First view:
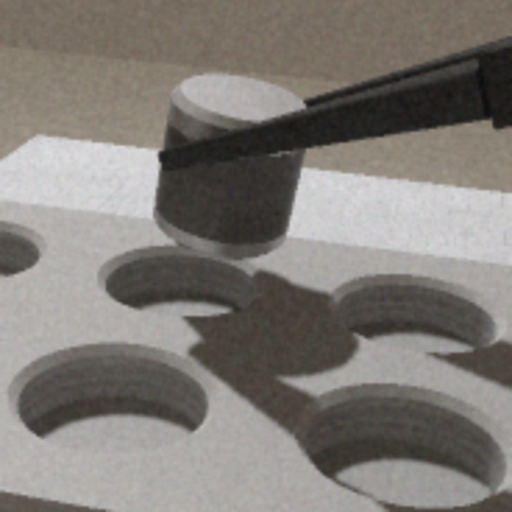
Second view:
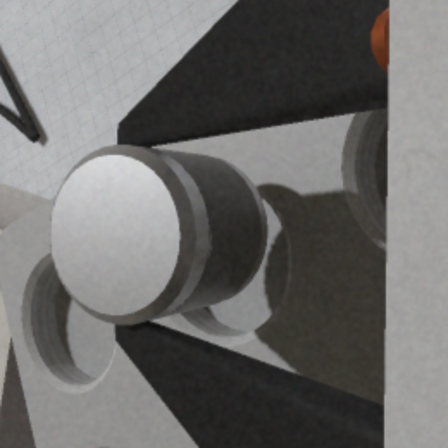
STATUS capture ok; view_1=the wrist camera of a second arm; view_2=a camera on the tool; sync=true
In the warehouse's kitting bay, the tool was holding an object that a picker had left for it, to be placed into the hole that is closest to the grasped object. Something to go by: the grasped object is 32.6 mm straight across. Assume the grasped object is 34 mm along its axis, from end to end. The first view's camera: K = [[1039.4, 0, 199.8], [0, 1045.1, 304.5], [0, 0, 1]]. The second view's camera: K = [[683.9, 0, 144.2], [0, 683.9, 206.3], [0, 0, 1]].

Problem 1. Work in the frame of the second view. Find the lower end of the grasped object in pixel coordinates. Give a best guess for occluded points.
(202, 229)
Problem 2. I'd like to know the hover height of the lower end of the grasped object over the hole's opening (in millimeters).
12 mm
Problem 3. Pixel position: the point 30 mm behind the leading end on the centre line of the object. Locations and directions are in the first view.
(240, 112)
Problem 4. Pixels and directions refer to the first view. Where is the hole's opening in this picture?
(182, 278)
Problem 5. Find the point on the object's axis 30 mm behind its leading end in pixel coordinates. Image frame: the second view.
(123, 234)
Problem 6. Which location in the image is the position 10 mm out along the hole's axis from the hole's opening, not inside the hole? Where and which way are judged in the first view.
(183, 240)
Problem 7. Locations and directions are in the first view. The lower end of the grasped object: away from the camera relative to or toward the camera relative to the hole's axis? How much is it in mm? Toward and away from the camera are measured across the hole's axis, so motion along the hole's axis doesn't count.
away, 3 mm
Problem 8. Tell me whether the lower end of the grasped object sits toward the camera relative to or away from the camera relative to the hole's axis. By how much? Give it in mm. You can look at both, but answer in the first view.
away, 3 mm
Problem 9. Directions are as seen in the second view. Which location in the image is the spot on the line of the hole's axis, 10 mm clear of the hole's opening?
(188, 261)
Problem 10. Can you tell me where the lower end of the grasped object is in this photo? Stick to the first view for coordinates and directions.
(218, 230)
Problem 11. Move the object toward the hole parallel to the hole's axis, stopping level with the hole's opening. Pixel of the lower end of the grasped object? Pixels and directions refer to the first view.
(215, 274)
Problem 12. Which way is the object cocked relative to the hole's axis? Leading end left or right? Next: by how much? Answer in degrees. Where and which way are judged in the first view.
left, 7 deg
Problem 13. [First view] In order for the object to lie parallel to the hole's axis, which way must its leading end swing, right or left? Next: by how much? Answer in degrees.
right, 7 deg
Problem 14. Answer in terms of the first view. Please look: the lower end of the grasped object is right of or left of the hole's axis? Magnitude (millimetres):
right, 8 mm
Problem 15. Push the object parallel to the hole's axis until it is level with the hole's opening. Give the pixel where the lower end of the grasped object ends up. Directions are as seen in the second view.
(233, 228)
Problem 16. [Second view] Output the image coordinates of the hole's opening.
(214, 258)
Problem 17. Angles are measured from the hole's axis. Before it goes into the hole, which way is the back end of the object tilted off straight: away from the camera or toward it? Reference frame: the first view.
The back end is tilted 5° toward the camera.
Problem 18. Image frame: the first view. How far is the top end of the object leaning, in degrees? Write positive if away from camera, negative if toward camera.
-5°
